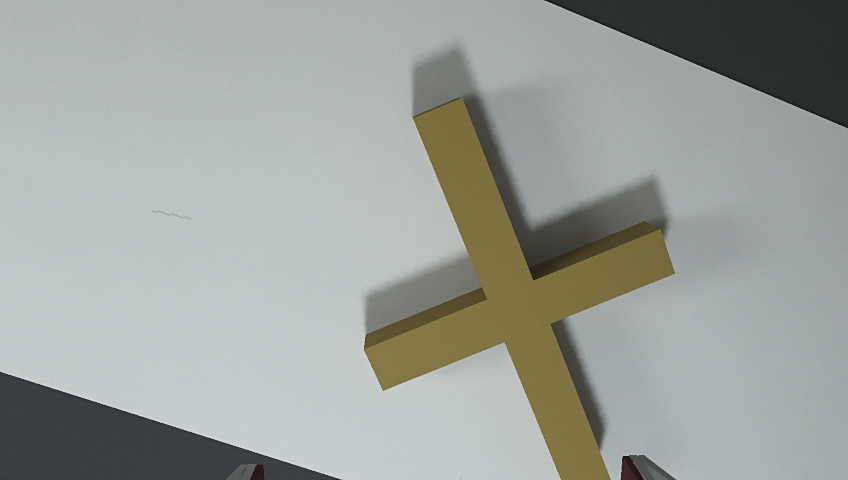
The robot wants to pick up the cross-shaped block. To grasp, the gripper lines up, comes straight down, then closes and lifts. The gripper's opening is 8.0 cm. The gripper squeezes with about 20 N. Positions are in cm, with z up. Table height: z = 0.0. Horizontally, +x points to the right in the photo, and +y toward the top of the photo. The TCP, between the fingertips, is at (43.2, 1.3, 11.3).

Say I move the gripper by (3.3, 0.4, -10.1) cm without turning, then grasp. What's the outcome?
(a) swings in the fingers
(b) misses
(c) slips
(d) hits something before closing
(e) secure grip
e

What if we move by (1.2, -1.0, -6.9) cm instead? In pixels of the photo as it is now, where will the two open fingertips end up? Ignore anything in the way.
(343, 385) and (583, 380)

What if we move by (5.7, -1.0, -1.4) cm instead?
(509, 475) and (822, 468)

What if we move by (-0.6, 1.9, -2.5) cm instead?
(255, 354) and (569, 349)

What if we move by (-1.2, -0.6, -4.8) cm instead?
(256, 403) and (525, 398)
